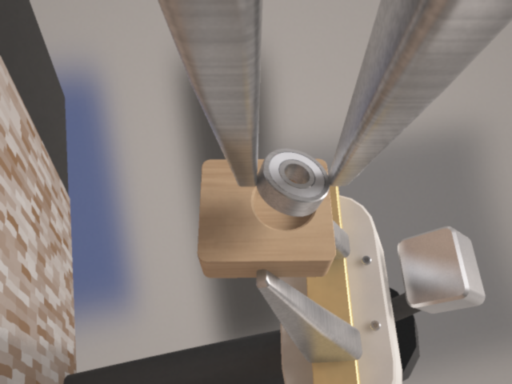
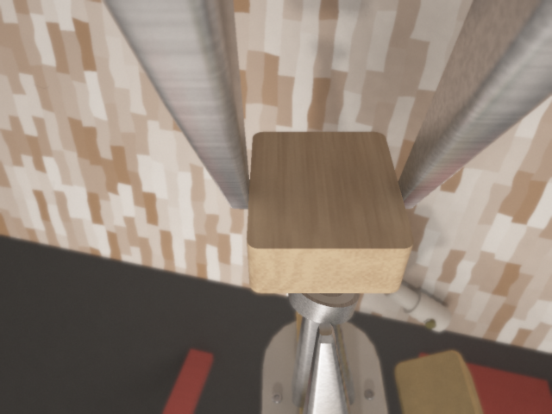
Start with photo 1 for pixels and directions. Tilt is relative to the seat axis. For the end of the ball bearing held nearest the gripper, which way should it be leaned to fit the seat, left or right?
left

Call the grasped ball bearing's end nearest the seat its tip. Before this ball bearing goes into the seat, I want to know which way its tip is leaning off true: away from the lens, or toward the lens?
Toward the lens

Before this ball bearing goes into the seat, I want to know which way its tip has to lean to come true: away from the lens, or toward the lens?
Away from the lens

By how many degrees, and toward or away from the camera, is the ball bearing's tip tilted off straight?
15.3 degrees, toward the camera.

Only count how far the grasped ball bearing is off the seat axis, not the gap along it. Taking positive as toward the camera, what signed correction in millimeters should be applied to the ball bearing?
-4.5 mm

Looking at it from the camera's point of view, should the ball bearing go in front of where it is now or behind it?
behind

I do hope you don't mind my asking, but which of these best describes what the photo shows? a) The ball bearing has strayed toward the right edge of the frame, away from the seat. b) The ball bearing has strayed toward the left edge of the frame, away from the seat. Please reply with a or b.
a
